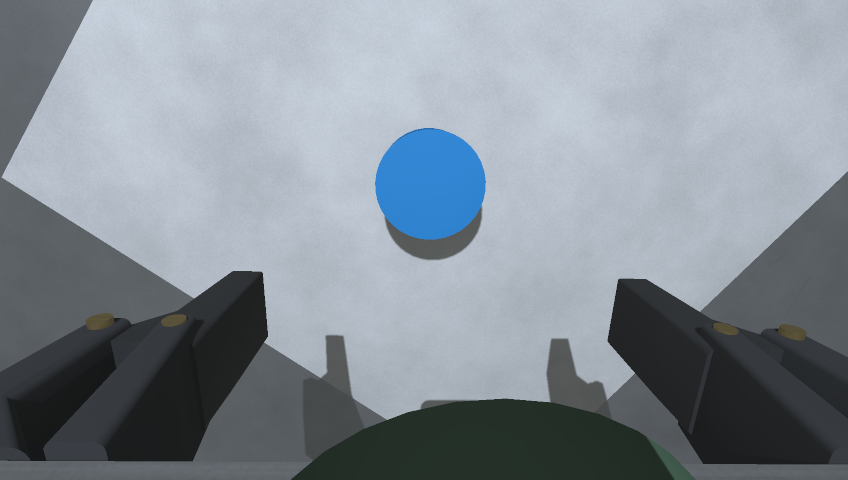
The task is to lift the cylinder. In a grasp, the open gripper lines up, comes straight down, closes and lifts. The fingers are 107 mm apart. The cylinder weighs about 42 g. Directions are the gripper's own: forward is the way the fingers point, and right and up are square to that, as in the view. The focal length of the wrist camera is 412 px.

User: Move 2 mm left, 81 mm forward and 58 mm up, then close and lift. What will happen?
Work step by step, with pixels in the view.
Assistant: Open fingertips: (312, 110) and (545, 118)
Their height above the table: 10 mm
Way in: clear.
The fingers overlap it by 15 mm from their tips.
They meet a corner or a slope.
That's too steep for friction to hold.
Answer: It slips out as the fingers close.
